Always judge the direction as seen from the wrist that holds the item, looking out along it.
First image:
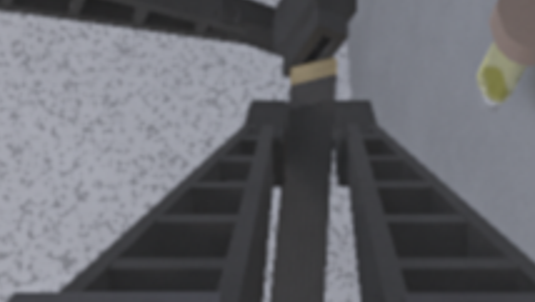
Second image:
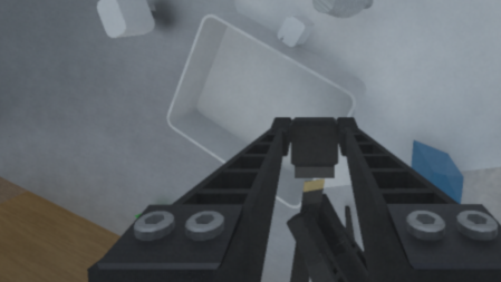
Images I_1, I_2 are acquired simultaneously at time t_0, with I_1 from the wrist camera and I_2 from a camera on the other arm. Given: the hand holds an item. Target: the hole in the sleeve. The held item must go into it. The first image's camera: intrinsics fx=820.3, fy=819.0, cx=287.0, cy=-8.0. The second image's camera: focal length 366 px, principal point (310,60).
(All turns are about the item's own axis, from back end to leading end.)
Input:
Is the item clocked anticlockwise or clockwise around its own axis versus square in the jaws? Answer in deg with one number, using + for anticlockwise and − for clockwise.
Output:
27.2
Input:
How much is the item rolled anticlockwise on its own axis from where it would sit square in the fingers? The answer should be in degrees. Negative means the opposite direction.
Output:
27.2
